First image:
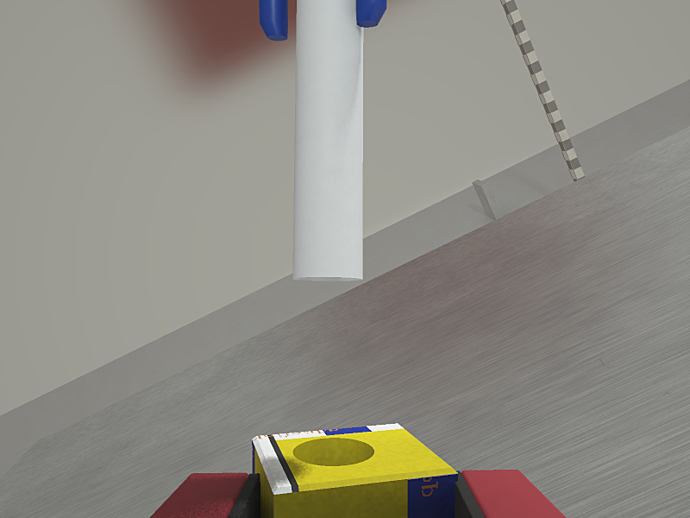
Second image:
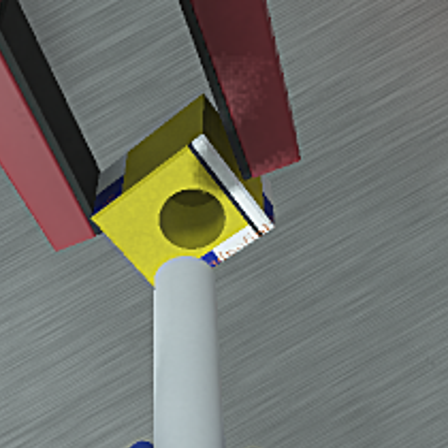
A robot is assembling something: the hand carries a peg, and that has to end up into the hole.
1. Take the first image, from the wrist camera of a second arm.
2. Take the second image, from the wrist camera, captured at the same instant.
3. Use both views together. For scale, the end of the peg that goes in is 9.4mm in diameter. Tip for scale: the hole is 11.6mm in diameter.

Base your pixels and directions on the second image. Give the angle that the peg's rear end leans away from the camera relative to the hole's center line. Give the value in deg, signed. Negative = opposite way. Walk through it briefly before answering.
If it were straight, the peg would be seen about 33° from end-on
It's seen about 40° from end-on
Its rear end leans 40 - 33 = 7° farther from the camera, so its tip points closer to the camera
=> +7
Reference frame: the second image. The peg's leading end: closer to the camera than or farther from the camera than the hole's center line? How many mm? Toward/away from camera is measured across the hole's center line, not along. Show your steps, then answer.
The second image: tip at (184, 281), hole at (192, 219)
The first image: tip at (327, 279), hole at (333, 451)
Let g be the gap along the axis, d the offset away from the second image's camera, and s the offset to the right in the second image
s ≈ -0.9 mm
In the second image it looks 8.9 mm out along the axis: 0.5 g + 0.87 d = 8.9
In the first image it looks 22.0 mm out along the axis: 0.94 g + 0.3 d + 0.13 s = 22.0
Solving: g = 24.8 mm, d = -4.0 mm
=> 4.0 mm closer
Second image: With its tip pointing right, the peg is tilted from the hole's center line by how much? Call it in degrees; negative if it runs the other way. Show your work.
Tip at (184, 281)
30 mm back along its center line: (188, 429)
If it were straight, that would be at (180, 411)
The difference has a component of 8.9 px right
At about 7.61 px/mm, that's 8.9 / 7.61 = 1.2 mm
Its rear end leans asin(1.2 / 30) = 2° that way, so its tip points left
=> -2
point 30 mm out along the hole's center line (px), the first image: (333, 239)
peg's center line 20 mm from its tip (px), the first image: (328, 134)
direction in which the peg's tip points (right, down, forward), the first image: [-0.01, 1.00, -0.09]
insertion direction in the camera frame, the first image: [0.00, 1.00, 0.03]
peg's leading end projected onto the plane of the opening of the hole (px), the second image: (187, 199)
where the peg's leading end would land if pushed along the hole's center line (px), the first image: (327, 461)
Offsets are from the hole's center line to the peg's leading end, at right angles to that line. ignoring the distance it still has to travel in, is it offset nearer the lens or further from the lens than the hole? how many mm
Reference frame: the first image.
nearer the lens, 3.9 mm
